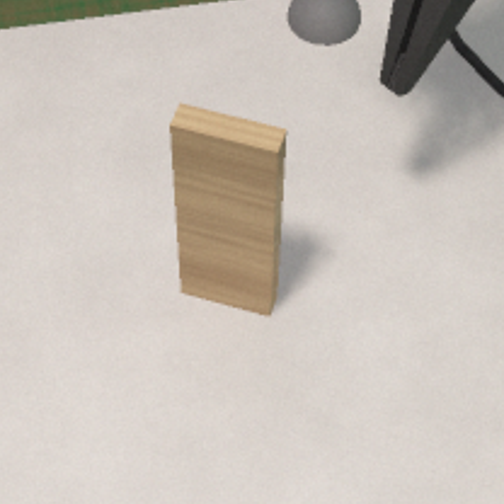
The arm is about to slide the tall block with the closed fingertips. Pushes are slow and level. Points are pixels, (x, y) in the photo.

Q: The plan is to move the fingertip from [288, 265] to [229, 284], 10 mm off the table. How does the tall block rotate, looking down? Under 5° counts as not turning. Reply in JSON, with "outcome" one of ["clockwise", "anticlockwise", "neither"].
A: {"outcome": "clockwise"}
